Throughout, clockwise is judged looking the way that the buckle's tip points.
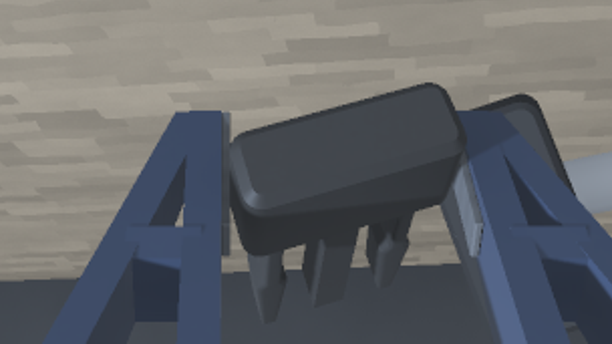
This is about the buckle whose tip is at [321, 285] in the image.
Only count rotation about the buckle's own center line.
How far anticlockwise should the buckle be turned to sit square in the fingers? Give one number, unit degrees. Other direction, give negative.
-16
